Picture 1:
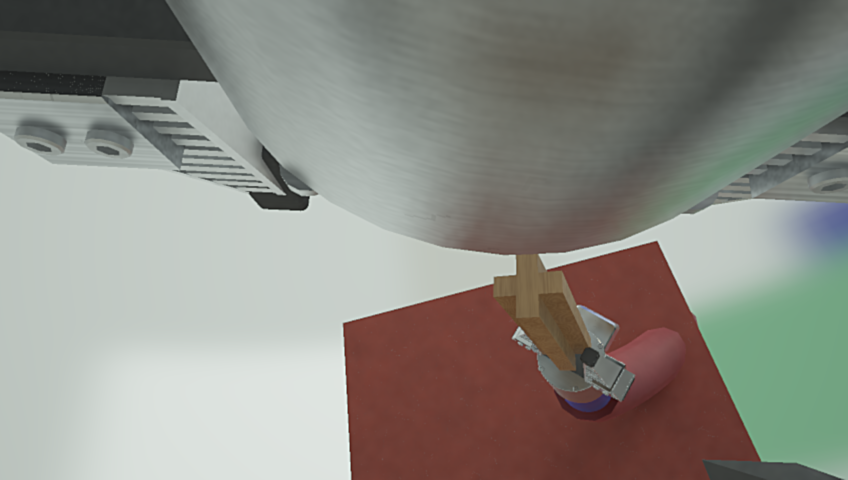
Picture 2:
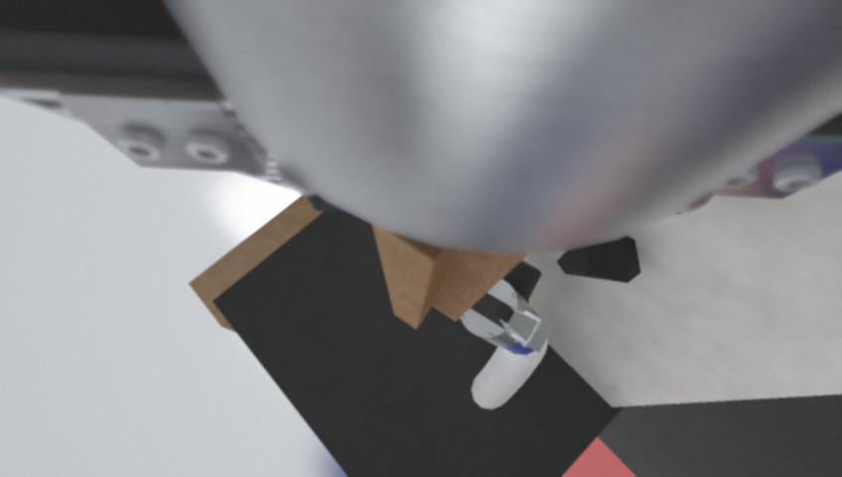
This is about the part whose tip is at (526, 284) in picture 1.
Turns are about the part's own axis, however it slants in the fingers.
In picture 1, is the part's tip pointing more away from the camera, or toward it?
toward
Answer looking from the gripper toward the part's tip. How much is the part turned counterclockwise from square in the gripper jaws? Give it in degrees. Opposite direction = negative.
-31
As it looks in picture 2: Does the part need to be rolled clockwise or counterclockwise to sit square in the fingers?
counterclockwise
